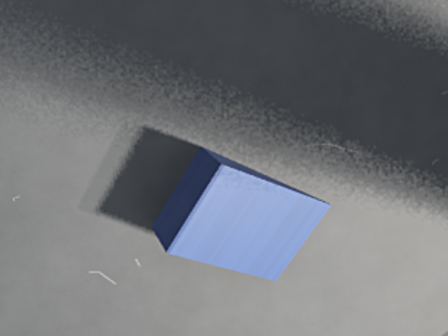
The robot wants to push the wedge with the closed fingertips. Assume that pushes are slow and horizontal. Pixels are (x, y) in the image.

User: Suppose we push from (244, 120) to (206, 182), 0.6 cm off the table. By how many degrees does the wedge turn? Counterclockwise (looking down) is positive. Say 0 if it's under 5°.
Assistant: 21
